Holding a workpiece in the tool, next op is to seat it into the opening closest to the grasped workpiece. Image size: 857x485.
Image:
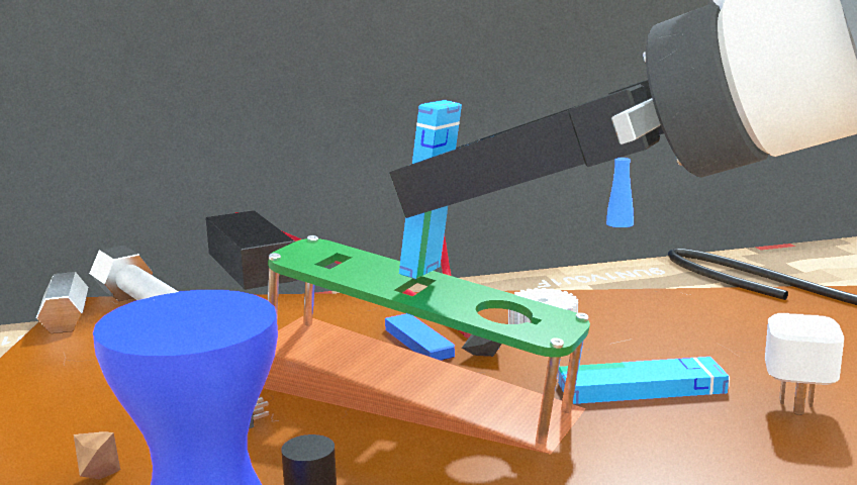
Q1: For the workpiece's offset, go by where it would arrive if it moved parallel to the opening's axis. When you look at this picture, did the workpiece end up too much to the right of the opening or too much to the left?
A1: right
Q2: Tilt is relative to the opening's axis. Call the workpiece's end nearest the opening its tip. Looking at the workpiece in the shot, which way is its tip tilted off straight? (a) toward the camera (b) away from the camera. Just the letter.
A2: a
